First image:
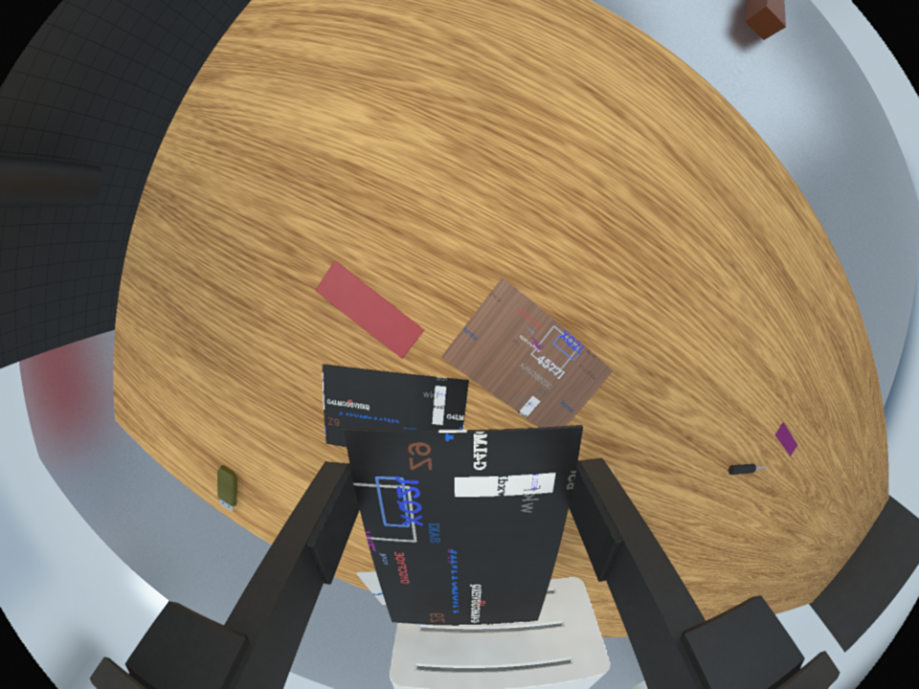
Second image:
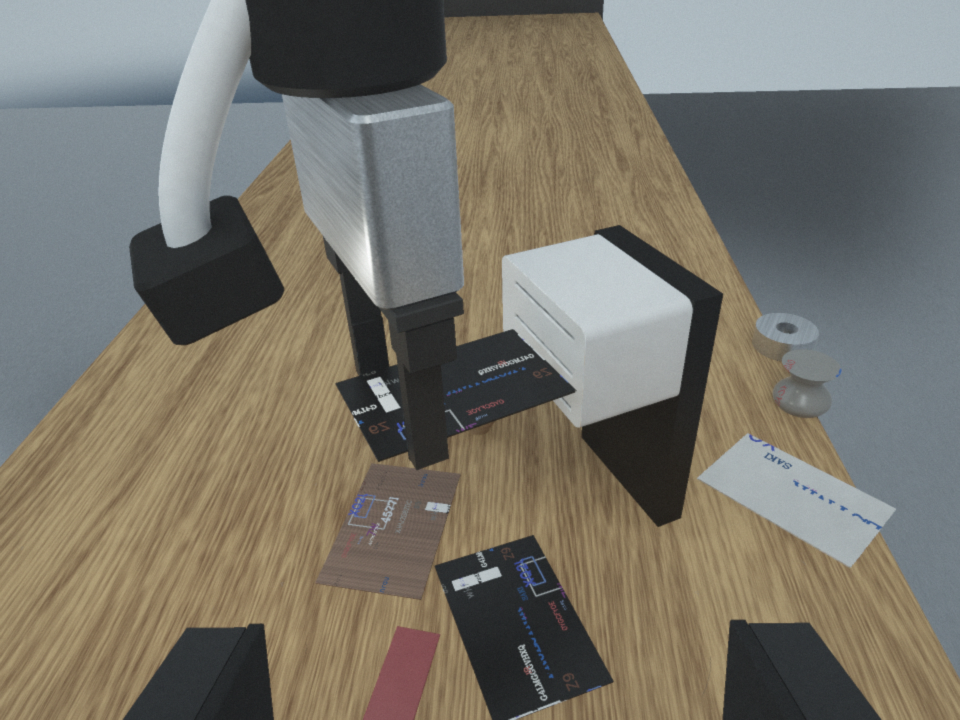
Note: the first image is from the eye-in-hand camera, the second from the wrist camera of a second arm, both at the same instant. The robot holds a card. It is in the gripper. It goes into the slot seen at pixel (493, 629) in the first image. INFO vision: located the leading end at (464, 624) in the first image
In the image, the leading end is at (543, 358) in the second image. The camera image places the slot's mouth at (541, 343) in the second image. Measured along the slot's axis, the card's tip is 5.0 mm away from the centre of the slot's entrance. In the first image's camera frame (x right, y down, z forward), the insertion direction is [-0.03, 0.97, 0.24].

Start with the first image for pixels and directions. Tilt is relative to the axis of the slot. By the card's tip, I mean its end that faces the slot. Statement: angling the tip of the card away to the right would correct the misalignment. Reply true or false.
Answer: false
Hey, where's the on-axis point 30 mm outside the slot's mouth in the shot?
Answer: (503, 590)
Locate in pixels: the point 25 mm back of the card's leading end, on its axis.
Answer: (464, 591)
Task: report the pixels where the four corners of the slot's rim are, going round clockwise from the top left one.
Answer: (422, 626), (560, 622), (561, 625), (422, 629)
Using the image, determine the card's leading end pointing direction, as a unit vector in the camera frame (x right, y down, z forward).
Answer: [0.02, 0.97, 0.23]
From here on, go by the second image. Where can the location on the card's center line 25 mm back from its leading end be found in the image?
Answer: (492, 374)
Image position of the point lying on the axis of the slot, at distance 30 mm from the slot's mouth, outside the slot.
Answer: (480, 360)
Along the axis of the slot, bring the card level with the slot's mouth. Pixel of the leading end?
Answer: (553, 355)
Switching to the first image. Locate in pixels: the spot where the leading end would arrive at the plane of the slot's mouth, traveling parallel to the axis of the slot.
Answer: (464, 630)
